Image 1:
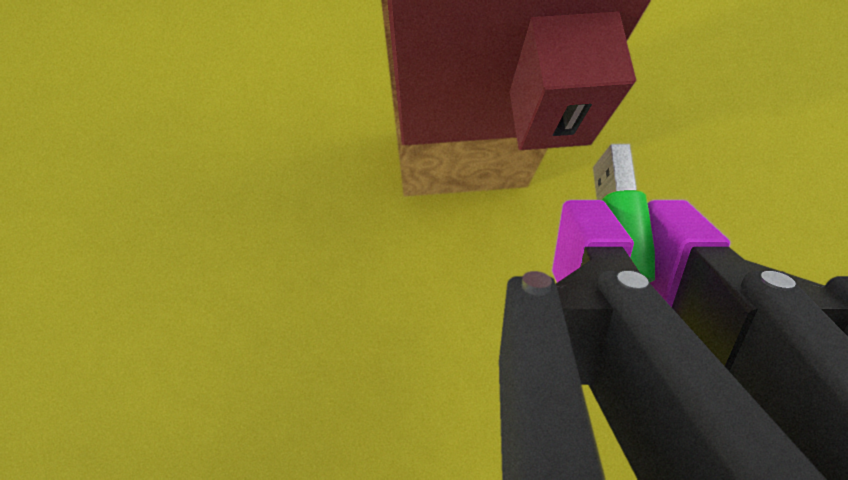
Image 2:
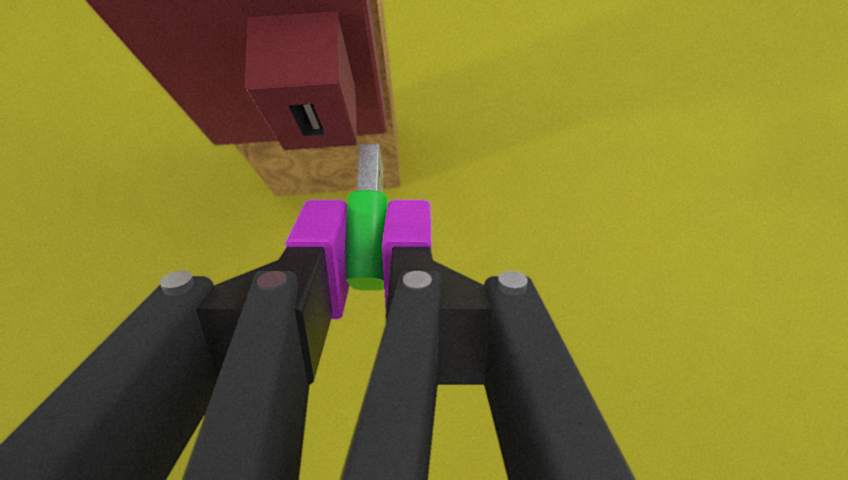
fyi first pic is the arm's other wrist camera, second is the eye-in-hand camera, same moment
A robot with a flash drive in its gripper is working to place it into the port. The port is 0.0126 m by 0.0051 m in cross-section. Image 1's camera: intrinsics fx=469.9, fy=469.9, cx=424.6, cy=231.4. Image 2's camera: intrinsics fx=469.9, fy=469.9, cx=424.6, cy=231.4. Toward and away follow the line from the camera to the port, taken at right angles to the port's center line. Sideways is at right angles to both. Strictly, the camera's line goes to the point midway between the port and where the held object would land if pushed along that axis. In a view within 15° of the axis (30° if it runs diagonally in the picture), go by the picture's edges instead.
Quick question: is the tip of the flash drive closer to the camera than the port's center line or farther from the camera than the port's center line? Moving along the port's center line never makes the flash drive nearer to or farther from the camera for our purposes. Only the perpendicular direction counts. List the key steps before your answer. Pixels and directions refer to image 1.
Image 1: tip at x=610, y=155, port at x=571, y=120
Image 2: tip at x=371, y=155, port at x=307, y=120
Let g be the gap along the axis, d the offset away from image 1's camera, and s the offset to the right in image 1
s ≈ 6.5 mm
In image 1 it looks 10.2 mm out along the axis: 0.88 g + 0.47 d - 0.02 s = 10.2
In image 2 it looks 14.7 mm across the axis (right is positive): 0.6 d + 0.8 s = 14.7
Solving: g = 3.3 mm, d = 15.8 mm
=> farther
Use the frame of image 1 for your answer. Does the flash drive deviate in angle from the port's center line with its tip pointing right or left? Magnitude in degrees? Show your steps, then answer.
Tip at x=610, y=155
10 mm back along its center line: x=615, y=194
If it were straight, that would be at x=618, y=194
The difference has a component of 3.4 px left
At about 4.69 px/mm, that's 3.4 / 4.69 = 0.7 mm
Its tail end leans asin(0.7 / 10) = 4° that way, so its tip points right
=> right, 4°
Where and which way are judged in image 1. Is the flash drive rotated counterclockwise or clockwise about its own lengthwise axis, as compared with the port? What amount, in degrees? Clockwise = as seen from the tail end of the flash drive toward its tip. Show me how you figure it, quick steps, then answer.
Across its tip, its midline runs from x=600, y=155 to x=619, y=155
Matched to the port, that would run from x=600, y=155 to x=619, y=155
So it's rolled about 0°
=> 0°
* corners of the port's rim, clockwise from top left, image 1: x=567, y=105, x=592, y=103, x=574, y=134, x=551, y=136
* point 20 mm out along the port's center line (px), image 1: x=588, y=207
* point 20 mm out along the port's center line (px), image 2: x=308, y=207
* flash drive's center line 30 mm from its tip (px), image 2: x=367, y=280
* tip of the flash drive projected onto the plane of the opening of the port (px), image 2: x=371, y=143
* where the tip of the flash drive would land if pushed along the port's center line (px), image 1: x=607, y=143
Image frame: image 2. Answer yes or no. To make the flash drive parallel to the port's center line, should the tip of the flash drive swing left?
yes
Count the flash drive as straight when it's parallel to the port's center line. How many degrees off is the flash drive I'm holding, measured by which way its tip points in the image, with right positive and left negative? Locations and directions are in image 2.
4°
